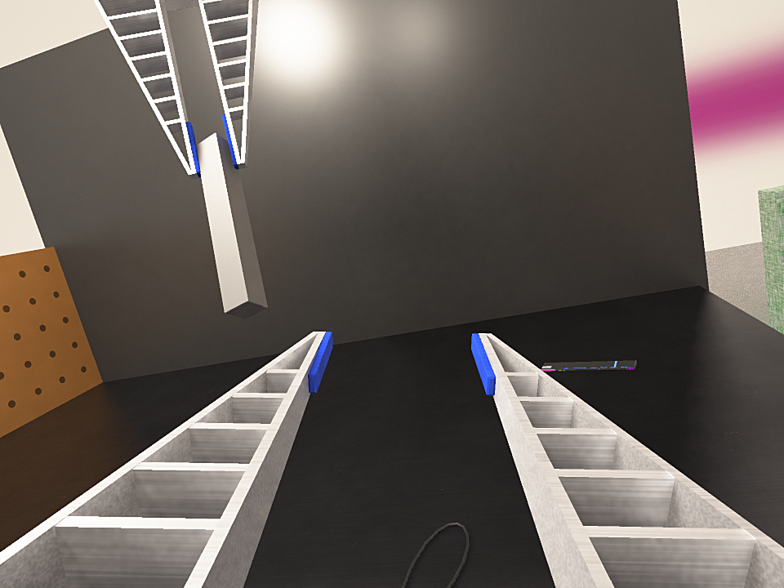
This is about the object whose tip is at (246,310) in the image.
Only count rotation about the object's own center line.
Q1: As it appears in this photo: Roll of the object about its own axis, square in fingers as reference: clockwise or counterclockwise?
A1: counterclockwise
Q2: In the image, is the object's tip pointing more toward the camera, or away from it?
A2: toward
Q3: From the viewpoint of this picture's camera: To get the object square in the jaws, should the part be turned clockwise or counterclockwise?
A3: clockwise
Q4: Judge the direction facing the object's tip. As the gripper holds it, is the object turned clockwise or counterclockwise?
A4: counterclockwise
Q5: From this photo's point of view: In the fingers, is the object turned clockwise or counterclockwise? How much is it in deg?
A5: 27° counterclockwise
